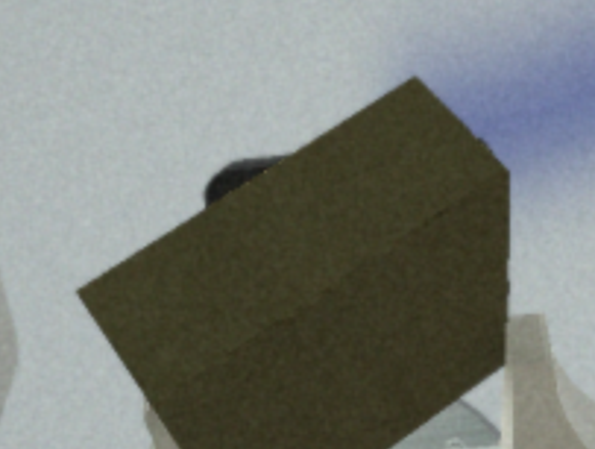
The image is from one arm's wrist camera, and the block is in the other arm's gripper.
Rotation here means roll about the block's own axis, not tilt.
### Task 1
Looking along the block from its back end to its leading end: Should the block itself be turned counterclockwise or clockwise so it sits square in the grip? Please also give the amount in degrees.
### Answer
31 deg counterclockwise
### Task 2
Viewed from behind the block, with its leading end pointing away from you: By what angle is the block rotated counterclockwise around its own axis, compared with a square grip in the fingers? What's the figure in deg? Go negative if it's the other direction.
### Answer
-31
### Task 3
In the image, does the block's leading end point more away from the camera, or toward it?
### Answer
toward
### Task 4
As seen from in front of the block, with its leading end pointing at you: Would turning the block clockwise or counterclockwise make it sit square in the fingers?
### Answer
clockwise
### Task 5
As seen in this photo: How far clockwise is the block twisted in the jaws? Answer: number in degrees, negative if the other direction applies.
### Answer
-31
